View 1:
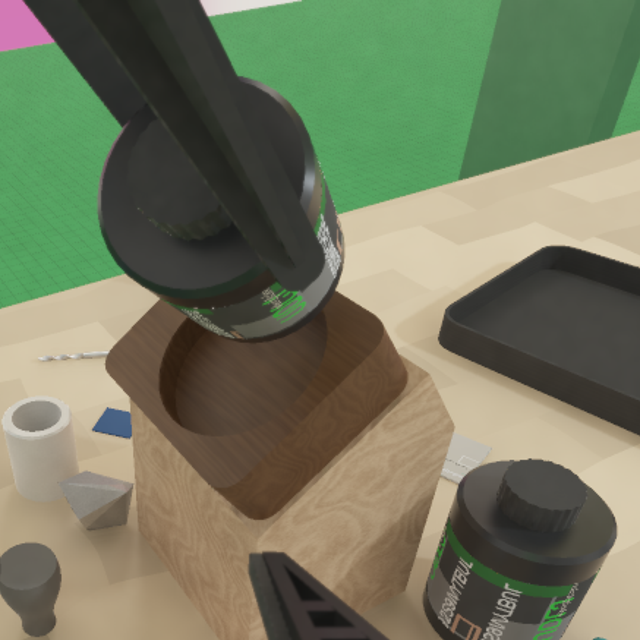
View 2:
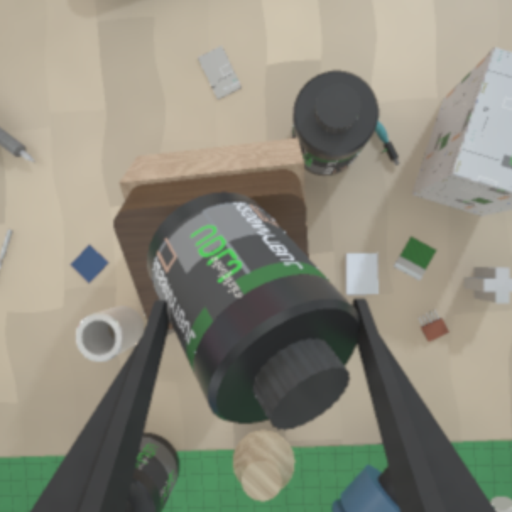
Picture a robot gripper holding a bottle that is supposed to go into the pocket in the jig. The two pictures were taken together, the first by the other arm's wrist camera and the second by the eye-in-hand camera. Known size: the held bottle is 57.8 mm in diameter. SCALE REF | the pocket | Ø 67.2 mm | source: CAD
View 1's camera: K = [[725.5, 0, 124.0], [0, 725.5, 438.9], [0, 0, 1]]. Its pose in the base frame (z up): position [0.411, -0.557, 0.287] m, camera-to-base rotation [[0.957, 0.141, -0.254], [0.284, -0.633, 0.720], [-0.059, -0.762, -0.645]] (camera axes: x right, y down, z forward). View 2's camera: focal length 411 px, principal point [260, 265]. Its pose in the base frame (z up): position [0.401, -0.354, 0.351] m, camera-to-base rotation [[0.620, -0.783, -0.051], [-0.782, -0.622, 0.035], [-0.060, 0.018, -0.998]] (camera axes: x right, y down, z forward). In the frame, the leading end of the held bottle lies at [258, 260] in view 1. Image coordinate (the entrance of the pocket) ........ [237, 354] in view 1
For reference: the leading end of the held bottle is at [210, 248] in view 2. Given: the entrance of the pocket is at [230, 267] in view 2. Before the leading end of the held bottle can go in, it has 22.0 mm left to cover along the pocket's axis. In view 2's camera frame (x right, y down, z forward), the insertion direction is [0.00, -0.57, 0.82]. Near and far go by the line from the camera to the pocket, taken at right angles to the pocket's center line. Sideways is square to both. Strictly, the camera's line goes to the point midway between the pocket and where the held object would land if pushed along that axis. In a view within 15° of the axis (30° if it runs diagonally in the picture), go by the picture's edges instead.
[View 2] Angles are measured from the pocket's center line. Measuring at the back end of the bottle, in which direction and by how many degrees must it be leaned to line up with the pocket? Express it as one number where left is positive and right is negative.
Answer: +27°
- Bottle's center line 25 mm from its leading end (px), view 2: [233, 282]
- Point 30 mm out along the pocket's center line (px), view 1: [198, 307]
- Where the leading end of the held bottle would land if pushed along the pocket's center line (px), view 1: [283, 298]
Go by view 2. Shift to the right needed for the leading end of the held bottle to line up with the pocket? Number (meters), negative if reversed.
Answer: 0.011
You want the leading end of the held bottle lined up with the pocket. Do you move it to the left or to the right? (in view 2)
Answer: Right
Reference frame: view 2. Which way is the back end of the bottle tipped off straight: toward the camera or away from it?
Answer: The back end is tipped away from the camera.
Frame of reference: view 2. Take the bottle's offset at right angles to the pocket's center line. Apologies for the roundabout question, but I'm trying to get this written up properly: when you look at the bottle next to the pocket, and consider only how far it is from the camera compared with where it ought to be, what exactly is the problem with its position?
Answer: It's too close to the camera
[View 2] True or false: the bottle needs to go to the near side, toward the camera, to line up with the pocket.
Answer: False
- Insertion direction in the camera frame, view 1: [0.54, 0.44, 0.71]
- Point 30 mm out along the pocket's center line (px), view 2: [226, 304]
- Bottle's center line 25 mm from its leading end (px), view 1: [241, 239]
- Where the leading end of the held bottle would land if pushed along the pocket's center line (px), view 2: [214, 224]
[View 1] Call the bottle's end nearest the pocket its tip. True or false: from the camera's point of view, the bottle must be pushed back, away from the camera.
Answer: False
